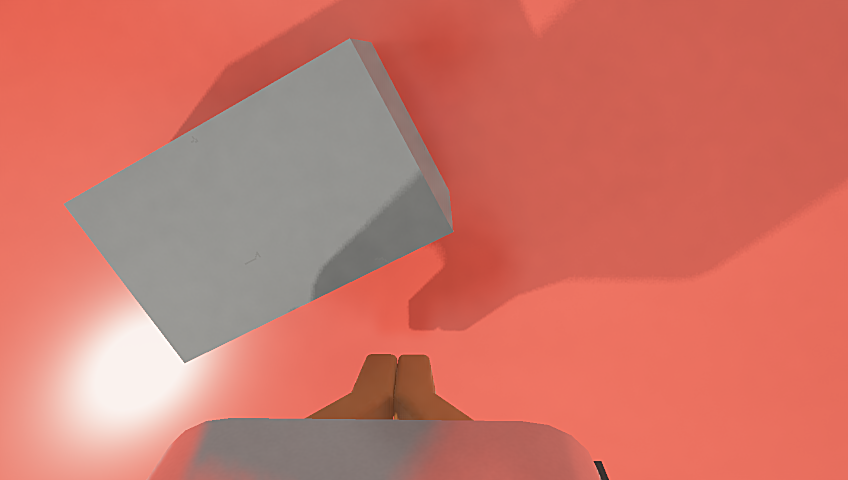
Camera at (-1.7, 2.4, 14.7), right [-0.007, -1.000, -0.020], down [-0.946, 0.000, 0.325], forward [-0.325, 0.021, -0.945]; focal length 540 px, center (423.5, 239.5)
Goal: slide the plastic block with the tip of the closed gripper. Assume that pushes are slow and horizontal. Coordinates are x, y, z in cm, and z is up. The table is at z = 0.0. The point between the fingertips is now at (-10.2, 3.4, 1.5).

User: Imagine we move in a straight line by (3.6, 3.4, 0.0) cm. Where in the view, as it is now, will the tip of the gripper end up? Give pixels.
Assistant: (263, 252)

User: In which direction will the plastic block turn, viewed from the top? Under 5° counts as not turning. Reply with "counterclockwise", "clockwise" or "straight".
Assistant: clockwise

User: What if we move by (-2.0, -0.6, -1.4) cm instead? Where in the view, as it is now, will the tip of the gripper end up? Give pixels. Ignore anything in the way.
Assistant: (422, 401)

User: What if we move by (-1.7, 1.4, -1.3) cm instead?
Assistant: (356, 395)
